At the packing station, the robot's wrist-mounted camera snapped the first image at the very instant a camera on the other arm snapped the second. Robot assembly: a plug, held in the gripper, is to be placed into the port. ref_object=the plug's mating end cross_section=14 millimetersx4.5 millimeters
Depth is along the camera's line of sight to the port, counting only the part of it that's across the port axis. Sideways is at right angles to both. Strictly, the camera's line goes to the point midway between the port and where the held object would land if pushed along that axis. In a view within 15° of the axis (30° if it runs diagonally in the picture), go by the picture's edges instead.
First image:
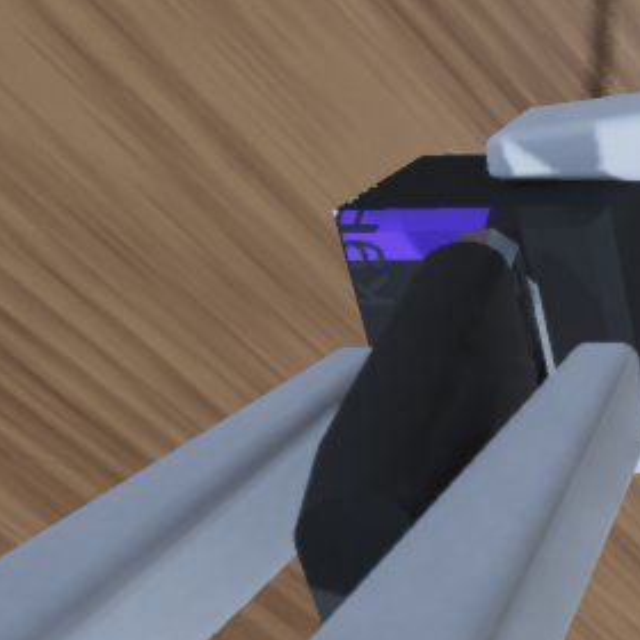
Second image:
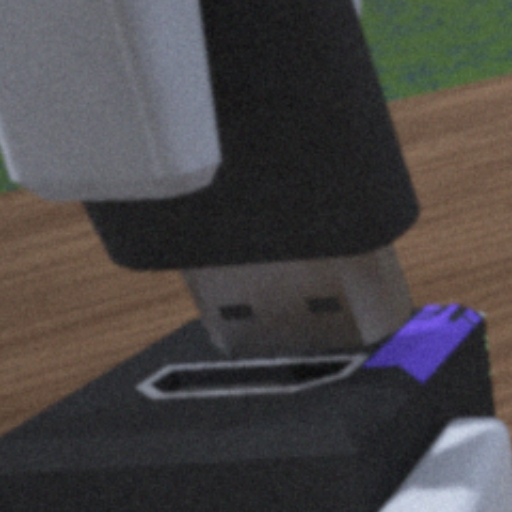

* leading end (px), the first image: [504, 294]
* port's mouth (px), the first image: [515, 332]
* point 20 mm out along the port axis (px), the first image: [386, 460]
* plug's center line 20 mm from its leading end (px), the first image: [454, 420]
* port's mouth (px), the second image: [248, 377]
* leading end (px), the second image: [312, 333]
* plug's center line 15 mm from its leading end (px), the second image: [243, 166]
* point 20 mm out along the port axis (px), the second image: [209, 129]
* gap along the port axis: 4.3 mm
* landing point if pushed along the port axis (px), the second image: [319, 385]
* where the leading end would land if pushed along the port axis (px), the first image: [527, 272]

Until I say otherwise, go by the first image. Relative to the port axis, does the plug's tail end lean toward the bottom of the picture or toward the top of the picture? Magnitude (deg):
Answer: down, 13 degrees

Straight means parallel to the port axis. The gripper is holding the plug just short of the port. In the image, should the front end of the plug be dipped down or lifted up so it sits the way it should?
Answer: down

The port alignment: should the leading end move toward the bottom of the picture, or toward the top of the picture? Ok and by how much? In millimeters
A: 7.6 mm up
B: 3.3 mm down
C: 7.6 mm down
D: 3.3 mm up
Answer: B

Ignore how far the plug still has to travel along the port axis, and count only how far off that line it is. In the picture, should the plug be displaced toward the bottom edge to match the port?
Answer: Yes

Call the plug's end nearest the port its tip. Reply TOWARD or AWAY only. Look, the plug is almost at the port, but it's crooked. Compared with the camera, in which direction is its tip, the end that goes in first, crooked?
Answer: AWAY

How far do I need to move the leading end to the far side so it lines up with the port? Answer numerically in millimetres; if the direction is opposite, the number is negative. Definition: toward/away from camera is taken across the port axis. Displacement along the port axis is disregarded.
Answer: 6.2

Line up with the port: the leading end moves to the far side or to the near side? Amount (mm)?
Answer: far side, 6.2 mm

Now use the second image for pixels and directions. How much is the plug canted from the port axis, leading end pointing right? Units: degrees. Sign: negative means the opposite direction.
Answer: 11

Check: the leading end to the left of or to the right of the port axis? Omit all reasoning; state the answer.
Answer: right
